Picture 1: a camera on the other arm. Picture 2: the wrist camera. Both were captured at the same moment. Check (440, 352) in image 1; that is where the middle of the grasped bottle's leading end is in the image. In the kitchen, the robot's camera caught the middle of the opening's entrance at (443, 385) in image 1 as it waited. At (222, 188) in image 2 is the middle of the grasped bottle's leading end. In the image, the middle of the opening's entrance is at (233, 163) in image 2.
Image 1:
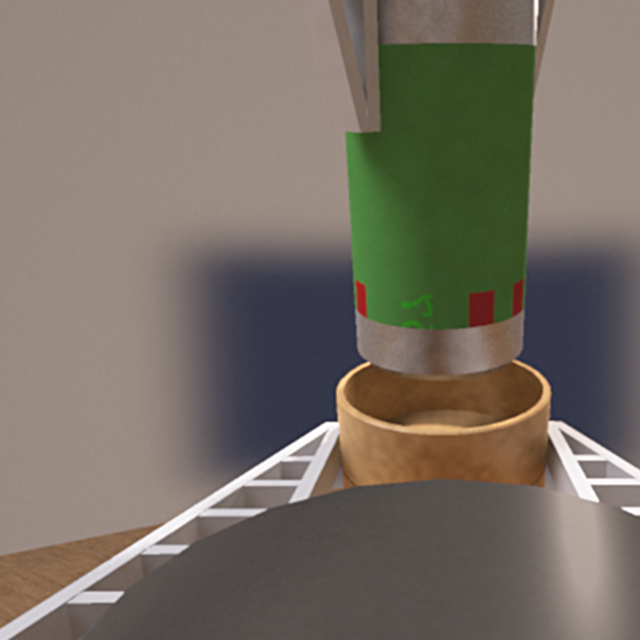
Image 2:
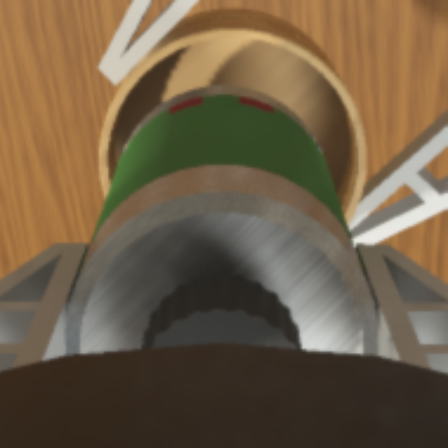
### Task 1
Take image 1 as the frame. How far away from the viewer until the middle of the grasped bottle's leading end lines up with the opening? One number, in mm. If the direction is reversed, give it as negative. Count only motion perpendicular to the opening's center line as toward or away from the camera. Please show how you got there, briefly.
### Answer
Image 1: leading end at (440, 352), opening at (443, 385)
Image 2: leading end at (222, 188), opening at (233, 163)
Let g be the gap along the axis, d the offset away from image 1's camera, and s the offset to the right in image 1
s ≈ -0.7 mm
In image 1 it looks 7.5 mm out along the axis: 0.92 g + 0.39 d = 7.5
In image 2 it looks -2.0 mm across the axis (right is positive): -0.72 d - 0.69 s = -2.0
Solving: g = 6.7 mm, d = 3.4 mm
=> -3.4
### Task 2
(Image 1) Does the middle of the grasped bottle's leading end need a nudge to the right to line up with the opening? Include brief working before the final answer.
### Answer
Leading end at (440, 352), opening at (443, 385)
Gap along the axis ≈ 6.7 mm
Pushed straight in, it lands at (440, 379)
Its miss has a component of 3.1 px to the left
Scale that way ≈ 4.34 px/mm
Offset = 3.1 / 4.34 = 0.7 mm
=> Yes
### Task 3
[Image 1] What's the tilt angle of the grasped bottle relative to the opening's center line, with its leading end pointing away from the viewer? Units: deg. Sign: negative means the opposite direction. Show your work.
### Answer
If it were straight, the grasped bottle would be seen about 70° from end-on
It's seen about 70° from end-on
Its tail end leans 70 - 70 = 0°
=> 0
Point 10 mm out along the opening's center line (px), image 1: (443, 344)
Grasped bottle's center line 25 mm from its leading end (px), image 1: (439, 242)
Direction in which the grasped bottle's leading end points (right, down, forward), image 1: [0.01, 0.91, 0.42]
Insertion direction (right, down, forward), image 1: [0.01, 0.91, 0.42]
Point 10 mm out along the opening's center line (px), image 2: (233, 176)
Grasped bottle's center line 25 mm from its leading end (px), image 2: (222, 226)
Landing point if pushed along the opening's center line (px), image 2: (222, 179)
